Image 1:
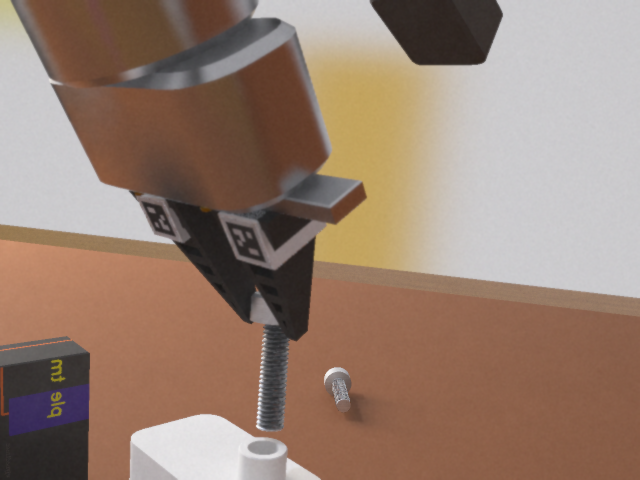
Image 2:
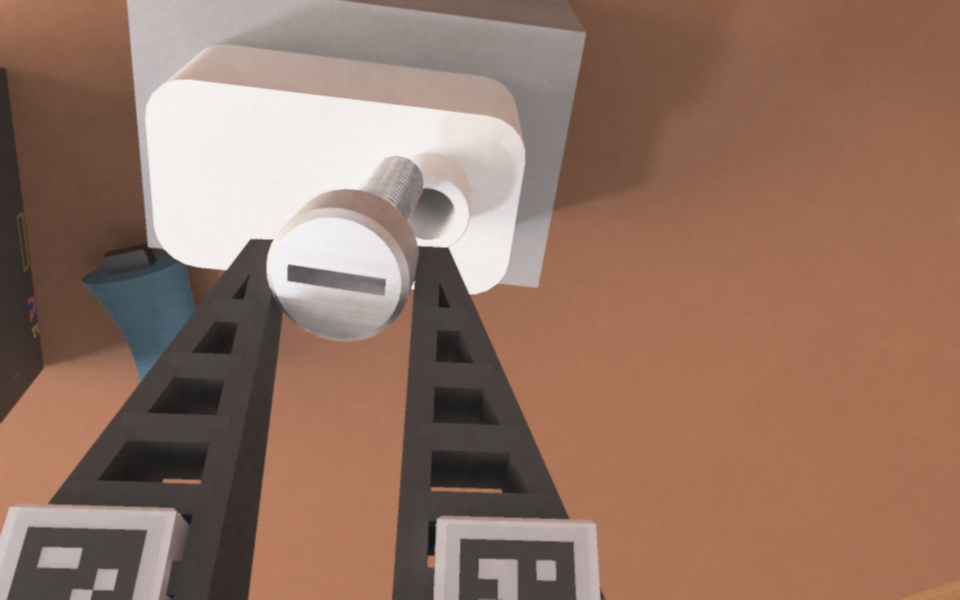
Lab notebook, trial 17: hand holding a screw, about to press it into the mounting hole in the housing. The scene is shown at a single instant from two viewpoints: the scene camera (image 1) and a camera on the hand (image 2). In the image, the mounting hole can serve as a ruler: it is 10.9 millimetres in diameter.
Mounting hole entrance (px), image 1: [263, 447]
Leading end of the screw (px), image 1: [270, 427]
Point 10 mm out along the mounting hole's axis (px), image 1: [265, 420]
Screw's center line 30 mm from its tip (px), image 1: [275, 343]
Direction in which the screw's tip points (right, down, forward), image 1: [-0.07, 1.00, 0.03]
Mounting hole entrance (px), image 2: [427, 214]
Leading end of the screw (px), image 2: [397, 180]
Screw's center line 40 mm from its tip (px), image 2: [348, 259]
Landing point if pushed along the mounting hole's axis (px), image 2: [398, 174]
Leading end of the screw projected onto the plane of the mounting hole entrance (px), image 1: [269, 435]
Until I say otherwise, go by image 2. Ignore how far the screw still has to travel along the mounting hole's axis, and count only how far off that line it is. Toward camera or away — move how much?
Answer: 7.2 mm away from the camera.
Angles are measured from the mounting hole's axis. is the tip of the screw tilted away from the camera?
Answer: yes
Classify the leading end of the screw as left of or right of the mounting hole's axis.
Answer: Left
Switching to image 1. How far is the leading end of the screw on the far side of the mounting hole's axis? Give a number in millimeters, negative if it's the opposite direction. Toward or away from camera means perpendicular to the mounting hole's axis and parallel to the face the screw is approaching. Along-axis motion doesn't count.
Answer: 9.4
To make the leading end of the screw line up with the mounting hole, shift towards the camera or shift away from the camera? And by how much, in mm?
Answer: Towards, 9.4 mm
